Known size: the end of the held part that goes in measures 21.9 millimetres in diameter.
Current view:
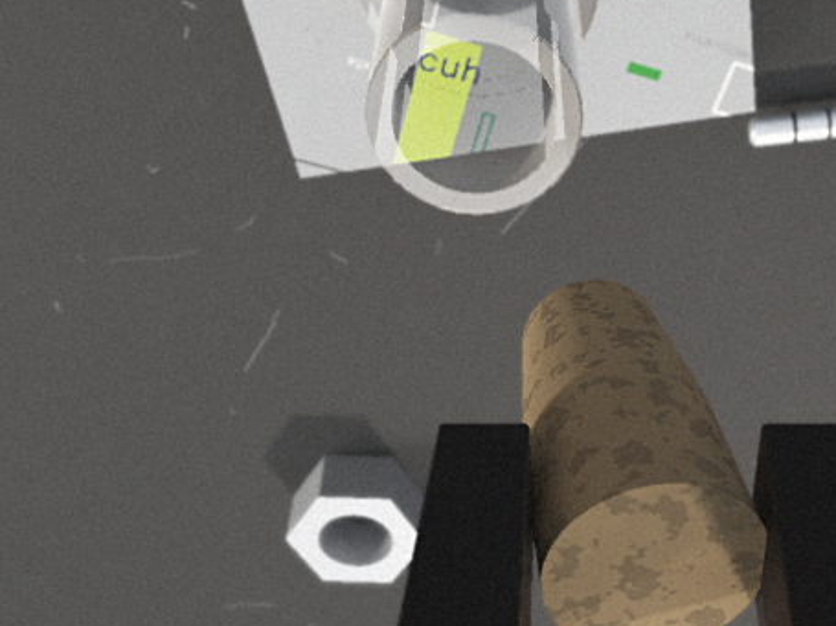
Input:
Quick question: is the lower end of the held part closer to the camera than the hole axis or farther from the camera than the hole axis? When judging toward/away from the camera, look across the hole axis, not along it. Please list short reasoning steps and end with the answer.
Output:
Tip at (589, 337), hole at (474, 120)
Gap along the axis ≈ 30.9 mm
Pushed straight in, it lands at (578, 207)
Its miss has a component of 89.5 px farther from the camera
Scale that way ≈ 6.42 px/mm
Offset = 89.5 / 6.42 = 13.9 mm
So: farther

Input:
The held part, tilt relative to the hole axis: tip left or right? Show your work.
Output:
Tip at (589, 337)
30 mm back along its center line: (633, 493)
If it were straight, that would be at (604, 505)
The difference has a component of 29.6 px right
At about 9.33 px/mm, that's 29.6 / 9.33 = 3.2 mm
Its rear end leans asin(3.2 / 30) = 6° that way, so its tip points left
So: left

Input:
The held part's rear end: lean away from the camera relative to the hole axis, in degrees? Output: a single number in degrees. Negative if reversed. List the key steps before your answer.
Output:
If it were straight, the held part would be seen about 37° from end-on
It's seen about 35° from end-on
Its rear end leans 37 - 35 = 2° closer to the camera, so its tip points farther from the camera
So: -2

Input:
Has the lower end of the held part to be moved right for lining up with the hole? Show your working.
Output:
Tip at (589, 337), hole at (474, 120)
Gap along the axis ≈ 30.9 mm
Pushed straight in, it lands at (578, 207)
Its miss has a component of 101.2 px right
Scale that way ≈ 7.18 px/mm
Offset = 101.2 / 7.18 = 14.1 mm
So: no
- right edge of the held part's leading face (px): (655, 331)
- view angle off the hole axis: 27°
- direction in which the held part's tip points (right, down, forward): [-0.15, -0.62, 0.77]
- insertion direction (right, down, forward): [-0.05, -0.67, 0.74]
